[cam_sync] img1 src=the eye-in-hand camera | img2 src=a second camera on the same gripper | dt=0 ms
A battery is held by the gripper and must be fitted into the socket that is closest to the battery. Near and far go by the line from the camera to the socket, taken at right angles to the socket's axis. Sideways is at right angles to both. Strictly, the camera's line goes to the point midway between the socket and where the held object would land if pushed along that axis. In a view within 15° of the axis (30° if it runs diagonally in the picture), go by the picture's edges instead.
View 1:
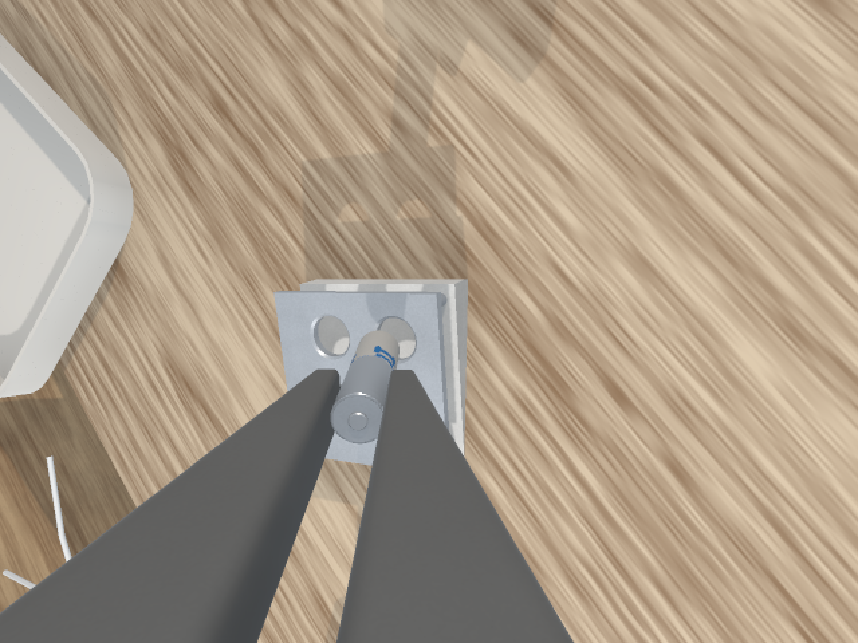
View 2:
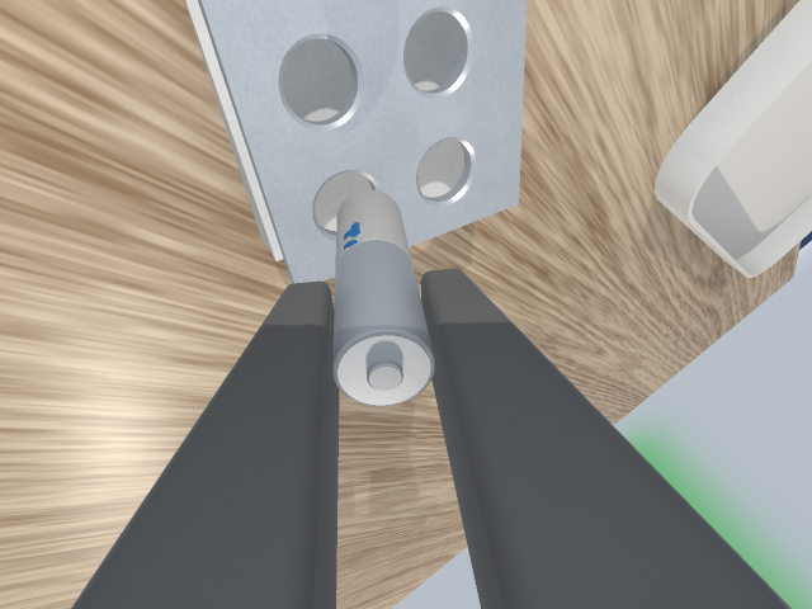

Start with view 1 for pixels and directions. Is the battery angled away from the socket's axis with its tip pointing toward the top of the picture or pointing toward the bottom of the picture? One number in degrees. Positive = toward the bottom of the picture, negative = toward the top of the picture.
-14
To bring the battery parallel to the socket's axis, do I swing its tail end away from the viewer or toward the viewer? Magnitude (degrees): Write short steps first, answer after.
Tip at (379, 349)
50 mm back along its center line: (358, 419)
If it were straight, that would be at (286, 404)
The difference has a component of 43.5 px toward the viewer
At about 3.03 px/mm, that's 43.5 / 3.03 = 14.4 mm
Its tail end leans asin(14.4 / 50) = 17° that way, so its tip points away from the viewer
Final answer: Away, 17°
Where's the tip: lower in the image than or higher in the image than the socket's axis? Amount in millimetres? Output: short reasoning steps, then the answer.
Tip at (379, 349), socket at (394, 340)
Gap along the axis ≈ 9.8 mm
Pushed straight in, it lands at (391, 341)
Its miss has a component of 0.3 px toward the bottom of the picture
Scale that way ≈ 2.76 px/mm
Offset = 0.3 / 2.76 = 0.1 mm
Final answer: Lower, 0.1 mm
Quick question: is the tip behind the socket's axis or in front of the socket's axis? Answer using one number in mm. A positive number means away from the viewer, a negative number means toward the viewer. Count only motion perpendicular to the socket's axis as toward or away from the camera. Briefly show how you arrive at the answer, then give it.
View 1: tip at (379, 349), socket at (394, 340)
View 2: tip at (369, 219), socket at (348, 207)
Let g be the gap along the axis, d the offset away from view 1's camera, and s the offset downward in view 1
s ≈ 0.1 mm
In view 1 it looks 6.1 mm out along the axis: 0.52 g + 0.85 d = 6.1
In view 2 it looks -1.2 mm across the axis (down is positive): -1.0 d - 0.02 s = -1.2
Solving: g = 9.8 mm, d = 1.2 mm
Final answer: +1.2
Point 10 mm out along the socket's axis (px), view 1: (381, 347)
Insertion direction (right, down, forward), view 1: [0.37, -0.24, 0.90]
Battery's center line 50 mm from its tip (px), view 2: (384, 372)
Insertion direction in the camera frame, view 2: [-0.48, -0.52, 0.70]
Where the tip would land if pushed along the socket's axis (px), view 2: (352, 203)
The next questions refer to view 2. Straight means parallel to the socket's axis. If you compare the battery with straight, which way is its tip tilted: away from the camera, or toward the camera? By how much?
Away from the camera, 16 degrees
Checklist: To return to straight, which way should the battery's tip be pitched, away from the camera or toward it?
The tip should be pitched 16° toward the camera.
